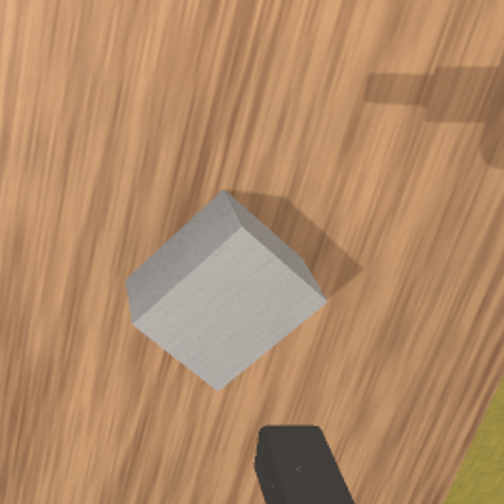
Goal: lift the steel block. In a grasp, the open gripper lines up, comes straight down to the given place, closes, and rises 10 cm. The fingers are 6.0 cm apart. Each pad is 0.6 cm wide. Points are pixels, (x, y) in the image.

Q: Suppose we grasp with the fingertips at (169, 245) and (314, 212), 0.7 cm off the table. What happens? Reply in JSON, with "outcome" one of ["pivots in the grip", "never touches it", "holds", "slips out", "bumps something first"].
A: {"outcome": "bumps something first"}
